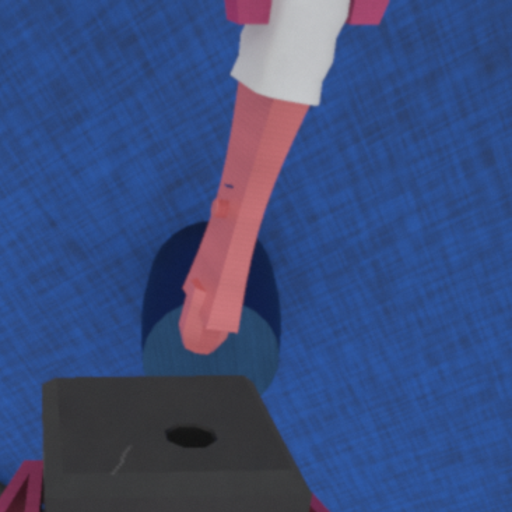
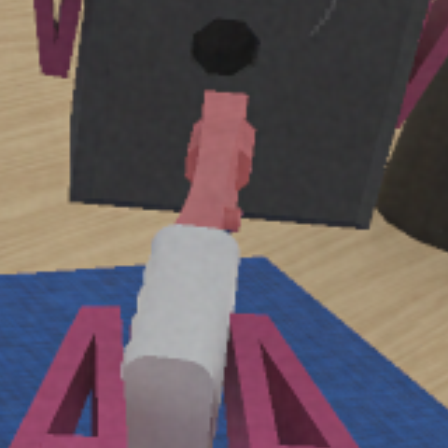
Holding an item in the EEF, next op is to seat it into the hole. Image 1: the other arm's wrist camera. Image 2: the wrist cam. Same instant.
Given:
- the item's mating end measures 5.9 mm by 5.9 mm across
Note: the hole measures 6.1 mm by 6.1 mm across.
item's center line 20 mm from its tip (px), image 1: (243, 190)
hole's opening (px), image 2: (224, 50)
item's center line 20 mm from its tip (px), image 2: (204, 230)
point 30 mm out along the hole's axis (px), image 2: (246, 213)
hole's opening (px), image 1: (190, 435)

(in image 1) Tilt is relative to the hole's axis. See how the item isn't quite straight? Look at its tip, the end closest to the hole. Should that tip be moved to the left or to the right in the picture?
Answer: Right

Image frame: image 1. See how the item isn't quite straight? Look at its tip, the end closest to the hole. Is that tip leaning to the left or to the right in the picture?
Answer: Left
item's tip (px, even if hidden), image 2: (225, 128)

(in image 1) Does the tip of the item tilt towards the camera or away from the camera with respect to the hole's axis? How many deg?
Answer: away, 1.0°

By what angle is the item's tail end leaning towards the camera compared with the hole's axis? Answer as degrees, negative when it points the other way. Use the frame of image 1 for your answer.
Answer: +1.0
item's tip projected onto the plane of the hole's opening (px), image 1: (190, 427)
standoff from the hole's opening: 11.9 mm

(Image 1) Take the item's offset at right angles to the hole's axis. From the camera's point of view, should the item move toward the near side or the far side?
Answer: Toward the near side.

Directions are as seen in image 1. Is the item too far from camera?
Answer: Yes
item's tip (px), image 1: (198, 346)
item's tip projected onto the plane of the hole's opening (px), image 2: (218, 69)
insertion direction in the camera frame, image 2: [0.02, -0.63, 0.78]

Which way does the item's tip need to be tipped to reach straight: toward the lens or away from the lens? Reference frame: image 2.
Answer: Toward the lens, by 5.6°.

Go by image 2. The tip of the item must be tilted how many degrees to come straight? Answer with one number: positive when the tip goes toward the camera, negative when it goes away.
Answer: +5.6°
